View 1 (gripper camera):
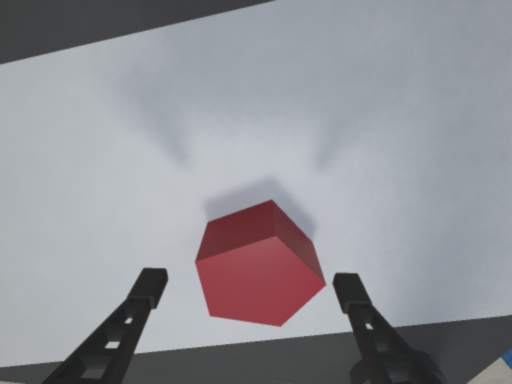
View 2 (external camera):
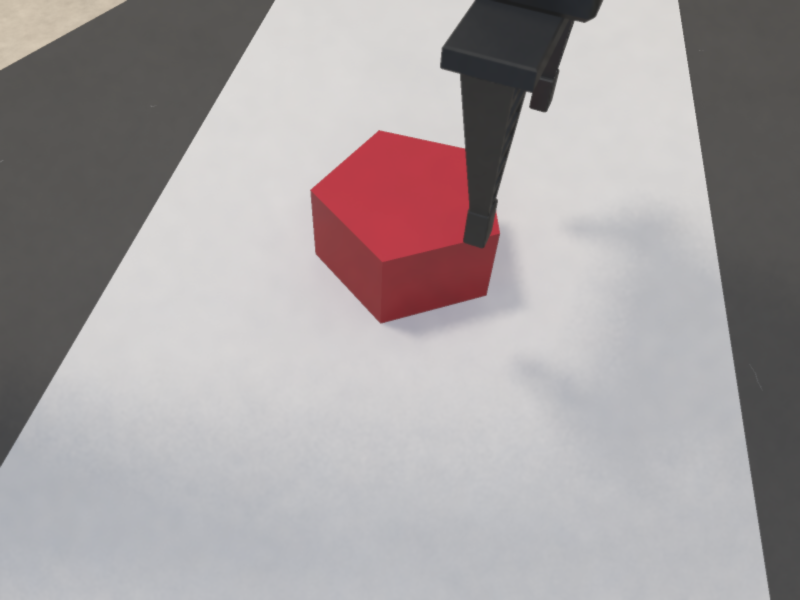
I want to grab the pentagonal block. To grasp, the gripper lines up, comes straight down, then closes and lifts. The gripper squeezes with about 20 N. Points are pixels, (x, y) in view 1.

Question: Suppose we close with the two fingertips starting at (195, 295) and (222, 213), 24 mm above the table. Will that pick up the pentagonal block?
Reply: No.
